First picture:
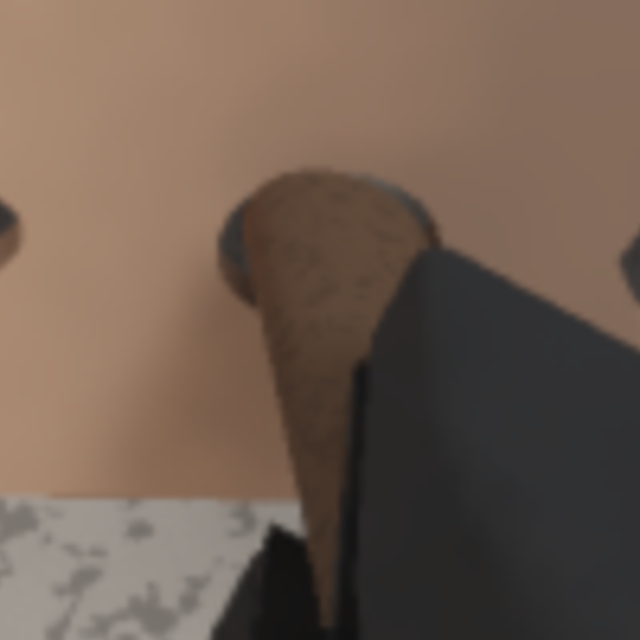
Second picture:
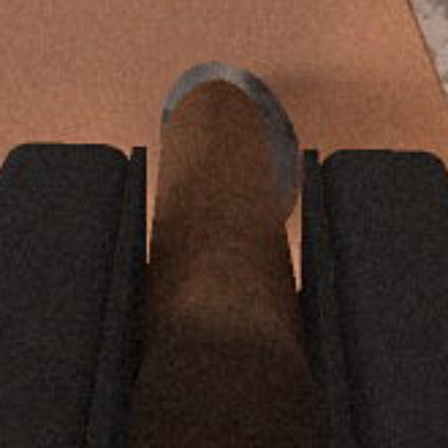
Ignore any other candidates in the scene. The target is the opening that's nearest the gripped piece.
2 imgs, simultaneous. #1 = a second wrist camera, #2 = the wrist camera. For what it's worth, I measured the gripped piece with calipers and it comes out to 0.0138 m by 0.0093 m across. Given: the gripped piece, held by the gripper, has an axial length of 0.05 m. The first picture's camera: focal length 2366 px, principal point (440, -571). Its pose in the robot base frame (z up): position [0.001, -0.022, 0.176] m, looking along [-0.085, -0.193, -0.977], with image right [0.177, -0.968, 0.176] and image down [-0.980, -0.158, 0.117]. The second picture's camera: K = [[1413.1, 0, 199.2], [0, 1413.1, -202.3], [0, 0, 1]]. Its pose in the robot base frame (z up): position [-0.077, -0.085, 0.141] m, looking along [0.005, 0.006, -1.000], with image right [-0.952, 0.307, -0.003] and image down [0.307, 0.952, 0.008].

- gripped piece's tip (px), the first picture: (336, 241)
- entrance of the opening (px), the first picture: (329, 249)
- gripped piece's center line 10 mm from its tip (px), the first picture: (356, 311)
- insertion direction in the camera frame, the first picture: [-0.18, -0.12, 0.98]
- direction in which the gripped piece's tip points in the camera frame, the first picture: [-0.18, -0.12, 0.98]
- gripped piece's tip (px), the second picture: (215, 162)
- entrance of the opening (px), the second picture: (231, 151)
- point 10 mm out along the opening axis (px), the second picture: (234, 184)
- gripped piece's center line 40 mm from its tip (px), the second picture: (222, 355)
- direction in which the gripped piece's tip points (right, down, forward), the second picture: [0.00, -0.01, 1.00]
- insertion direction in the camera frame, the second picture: [0.00, -0.01, 1.00]
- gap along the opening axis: 1.7 mm
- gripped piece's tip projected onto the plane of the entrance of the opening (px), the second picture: (215, 156)
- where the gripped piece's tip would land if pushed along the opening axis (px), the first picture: (332, 229)
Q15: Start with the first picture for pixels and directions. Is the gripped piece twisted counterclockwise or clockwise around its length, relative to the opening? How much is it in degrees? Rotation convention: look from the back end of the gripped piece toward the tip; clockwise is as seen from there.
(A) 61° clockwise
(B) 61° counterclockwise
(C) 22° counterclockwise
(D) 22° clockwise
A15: D
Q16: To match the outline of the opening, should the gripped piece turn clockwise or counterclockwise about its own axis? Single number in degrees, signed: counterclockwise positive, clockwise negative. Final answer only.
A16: 22
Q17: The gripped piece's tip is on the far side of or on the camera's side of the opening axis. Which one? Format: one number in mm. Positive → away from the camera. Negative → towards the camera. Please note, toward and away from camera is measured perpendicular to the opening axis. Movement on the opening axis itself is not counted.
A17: -1.3
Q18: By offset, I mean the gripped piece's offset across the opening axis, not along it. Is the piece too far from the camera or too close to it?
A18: Too close to the camera, by 1.3 mm.
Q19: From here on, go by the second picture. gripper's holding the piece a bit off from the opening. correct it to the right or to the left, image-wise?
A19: to the right
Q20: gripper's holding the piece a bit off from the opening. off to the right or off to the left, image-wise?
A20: to the left
